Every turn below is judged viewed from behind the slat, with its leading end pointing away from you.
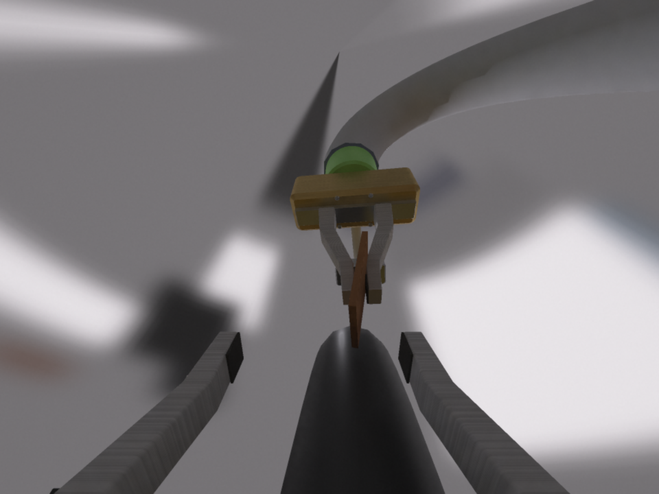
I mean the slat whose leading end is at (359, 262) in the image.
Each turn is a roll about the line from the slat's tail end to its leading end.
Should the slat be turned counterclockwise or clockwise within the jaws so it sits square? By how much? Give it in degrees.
Clockwise, 11 degrees
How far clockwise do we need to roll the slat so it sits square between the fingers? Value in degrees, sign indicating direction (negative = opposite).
11
